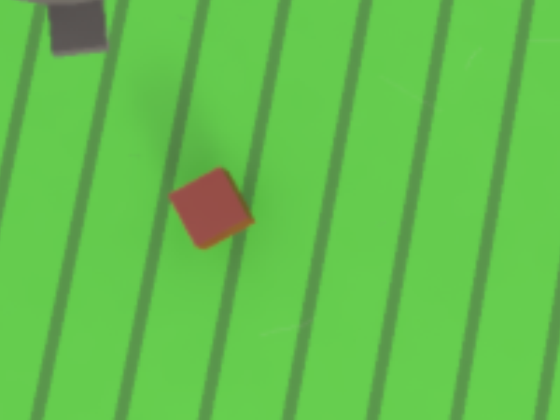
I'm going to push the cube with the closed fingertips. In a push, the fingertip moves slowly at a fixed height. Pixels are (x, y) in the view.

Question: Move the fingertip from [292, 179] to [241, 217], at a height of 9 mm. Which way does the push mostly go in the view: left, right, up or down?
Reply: left

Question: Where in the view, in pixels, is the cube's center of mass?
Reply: [212, 208]

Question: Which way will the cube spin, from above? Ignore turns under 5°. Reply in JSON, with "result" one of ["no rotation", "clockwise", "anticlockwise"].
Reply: {"result": "clockwise"}
